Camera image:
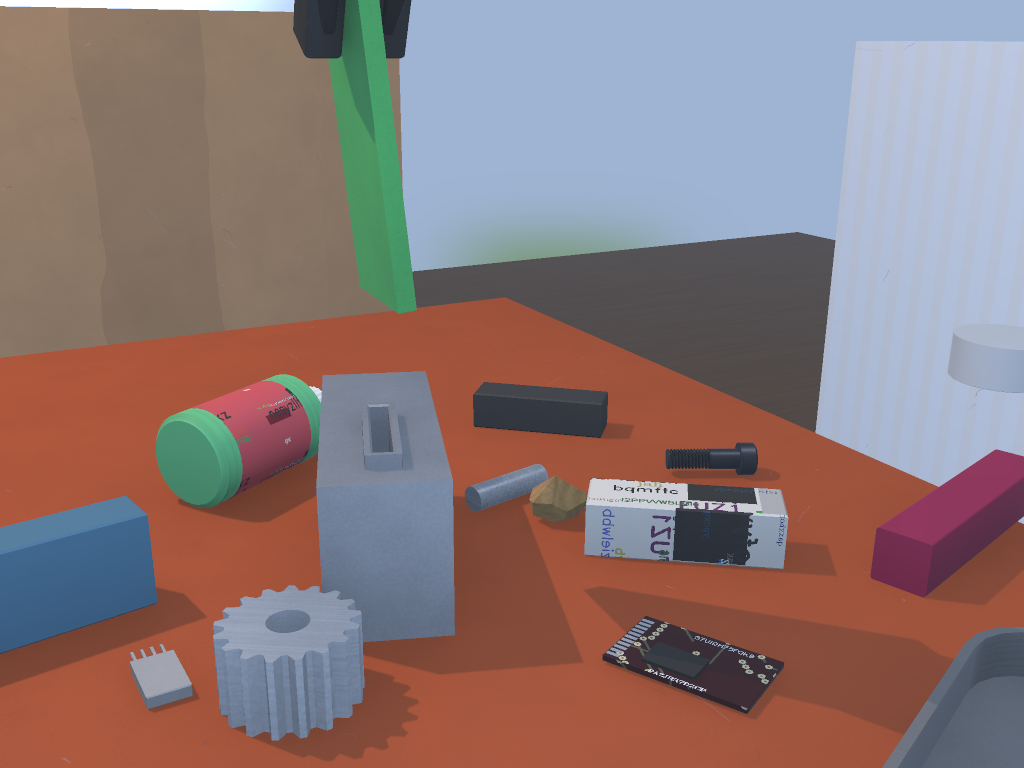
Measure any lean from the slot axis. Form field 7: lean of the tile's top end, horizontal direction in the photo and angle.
Left, 5°
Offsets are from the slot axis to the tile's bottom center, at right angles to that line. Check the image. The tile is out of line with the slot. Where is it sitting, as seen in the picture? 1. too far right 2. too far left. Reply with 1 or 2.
1
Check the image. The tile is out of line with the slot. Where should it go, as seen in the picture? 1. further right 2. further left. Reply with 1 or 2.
2
